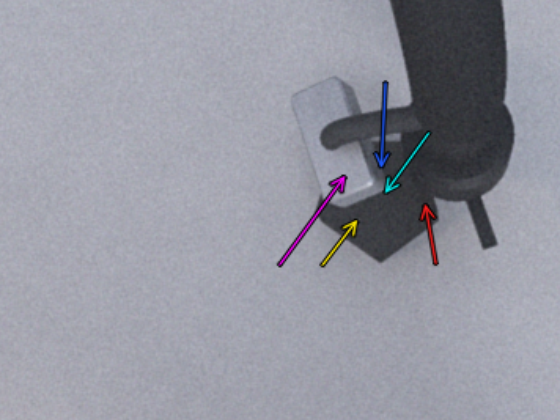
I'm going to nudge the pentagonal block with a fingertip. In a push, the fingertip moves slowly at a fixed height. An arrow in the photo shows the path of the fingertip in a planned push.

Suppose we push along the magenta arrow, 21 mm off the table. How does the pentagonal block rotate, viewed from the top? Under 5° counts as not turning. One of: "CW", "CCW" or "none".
CW
